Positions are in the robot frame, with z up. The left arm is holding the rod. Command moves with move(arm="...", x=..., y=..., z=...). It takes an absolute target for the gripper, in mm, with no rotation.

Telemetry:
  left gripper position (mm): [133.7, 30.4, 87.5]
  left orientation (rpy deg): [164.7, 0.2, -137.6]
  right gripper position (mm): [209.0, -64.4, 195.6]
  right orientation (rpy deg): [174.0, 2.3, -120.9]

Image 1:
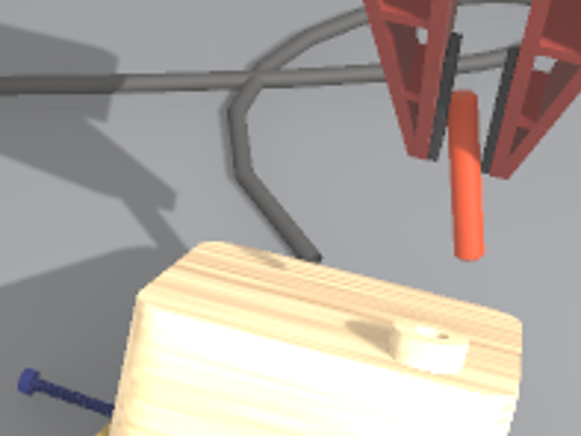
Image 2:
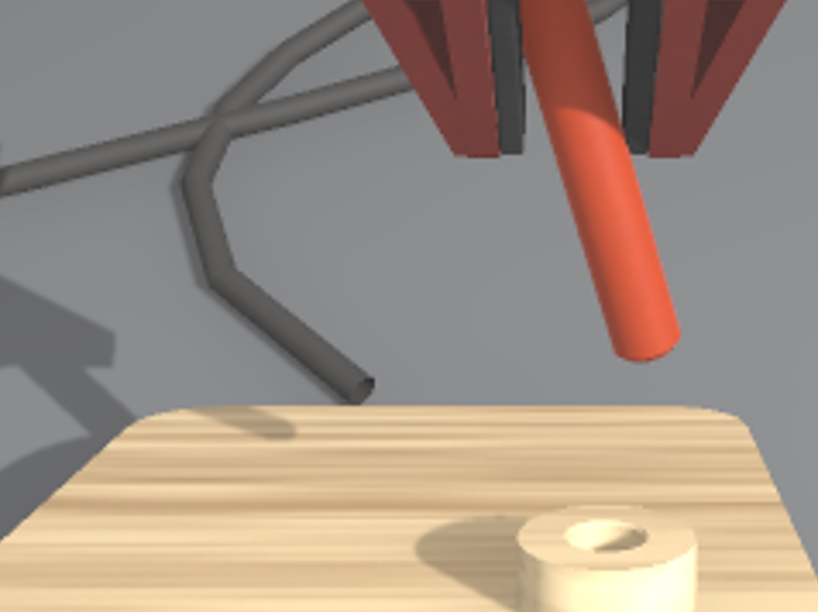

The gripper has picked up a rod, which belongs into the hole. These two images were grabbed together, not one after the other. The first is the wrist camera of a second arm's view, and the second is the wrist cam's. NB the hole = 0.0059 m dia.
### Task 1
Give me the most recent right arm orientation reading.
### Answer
[174.0, 2.3, -120.9]
